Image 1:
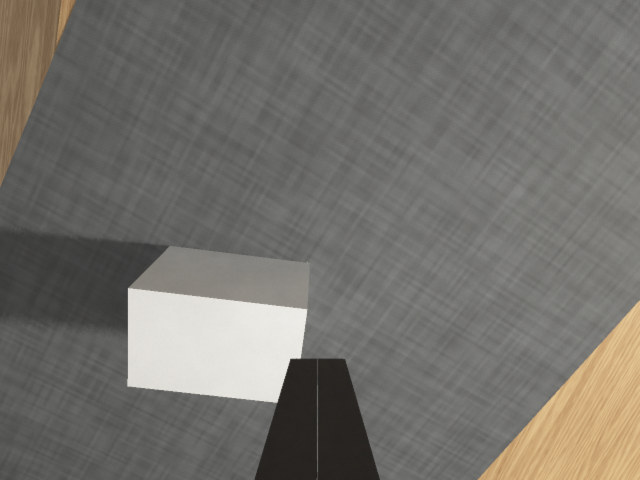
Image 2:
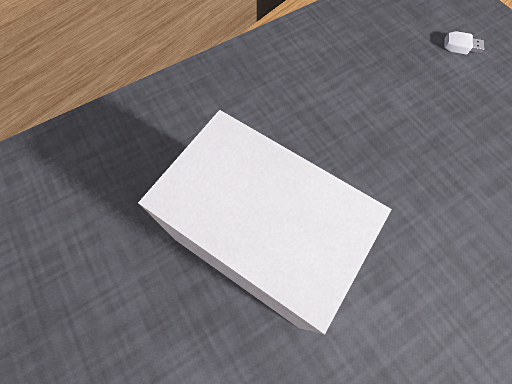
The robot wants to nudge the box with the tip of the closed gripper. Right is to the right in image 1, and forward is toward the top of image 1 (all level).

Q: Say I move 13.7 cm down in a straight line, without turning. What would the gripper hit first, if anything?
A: Nothing
